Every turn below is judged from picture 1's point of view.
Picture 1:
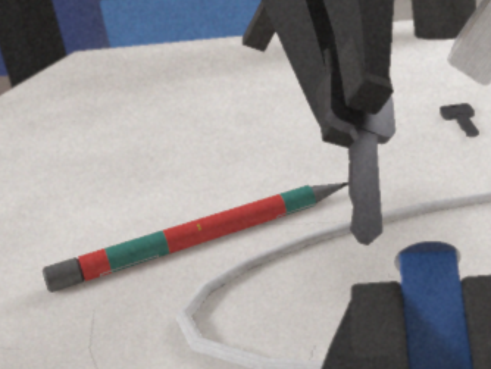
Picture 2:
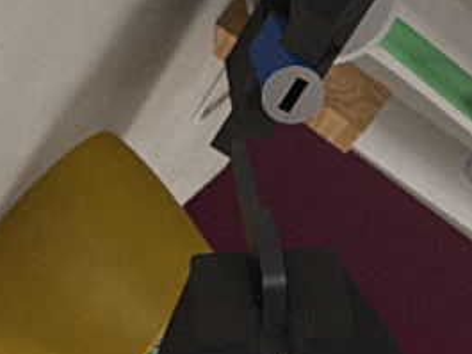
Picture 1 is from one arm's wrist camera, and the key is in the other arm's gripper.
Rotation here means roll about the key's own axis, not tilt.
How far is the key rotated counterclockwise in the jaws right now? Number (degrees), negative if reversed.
-0.1
